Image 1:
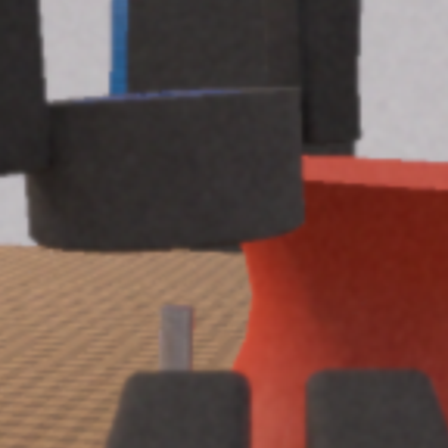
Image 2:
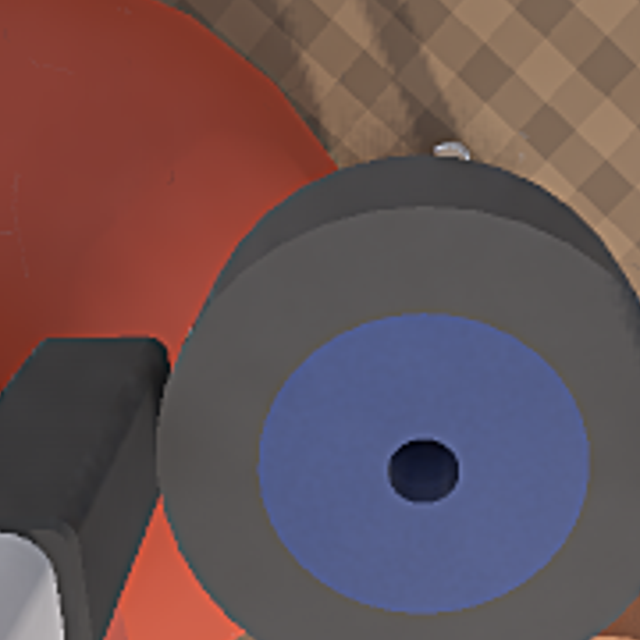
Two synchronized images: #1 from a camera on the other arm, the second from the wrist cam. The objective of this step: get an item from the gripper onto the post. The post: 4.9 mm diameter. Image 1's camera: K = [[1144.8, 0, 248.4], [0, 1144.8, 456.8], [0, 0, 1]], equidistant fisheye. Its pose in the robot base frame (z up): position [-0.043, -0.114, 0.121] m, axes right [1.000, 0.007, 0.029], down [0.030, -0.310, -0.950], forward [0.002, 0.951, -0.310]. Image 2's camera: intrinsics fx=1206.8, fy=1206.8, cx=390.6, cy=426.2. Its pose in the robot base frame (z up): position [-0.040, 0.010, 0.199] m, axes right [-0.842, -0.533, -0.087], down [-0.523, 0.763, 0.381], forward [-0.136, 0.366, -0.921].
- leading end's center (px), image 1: (167, 230)
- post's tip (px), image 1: (176, 307)
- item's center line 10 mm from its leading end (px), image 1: (163, 158)
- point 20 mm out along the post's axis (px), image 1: (179, 165)
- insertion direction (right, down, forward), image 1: [-0.03, 0.95, 0.31]
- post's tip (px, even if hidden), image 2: (410, 334)
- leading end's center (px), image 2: (420, 377)
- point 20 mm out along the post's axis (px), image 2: (392, 413)
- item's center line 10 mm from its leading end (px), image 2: (421, 422)
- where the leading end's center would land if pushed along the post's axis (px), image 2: (428, 336)
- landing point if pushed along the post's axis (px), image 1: (166, 308)
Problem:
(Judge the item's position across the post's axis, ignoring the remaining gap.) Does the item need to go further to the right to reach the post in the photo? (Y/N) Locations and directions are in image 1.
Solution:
Y
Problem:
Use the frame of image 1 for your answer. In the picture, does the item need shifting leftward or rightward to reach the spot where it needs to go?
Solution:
It needs shifting rightward.
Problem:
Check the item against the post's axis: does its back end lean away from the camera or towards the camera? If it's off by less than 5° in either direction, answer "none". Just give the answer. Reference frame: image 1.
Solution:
none
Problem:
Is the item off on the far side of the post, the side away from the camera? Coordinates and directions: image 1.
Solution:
No
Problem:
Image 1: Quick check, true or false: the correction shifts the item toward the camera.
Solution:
False
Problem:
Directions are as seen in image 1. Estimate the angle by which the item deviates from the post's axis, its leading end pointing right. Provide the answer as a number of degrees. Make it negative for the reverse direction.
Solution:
+4
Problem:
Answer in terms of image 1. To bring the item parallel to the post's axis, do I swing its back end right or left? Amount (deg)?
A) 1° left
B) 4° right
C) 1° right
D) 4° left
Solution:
B
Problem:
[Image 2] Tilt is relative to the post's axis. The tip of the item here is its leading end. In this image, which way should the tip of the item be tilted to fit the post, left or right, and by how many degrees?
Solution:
Right, 4 degrees
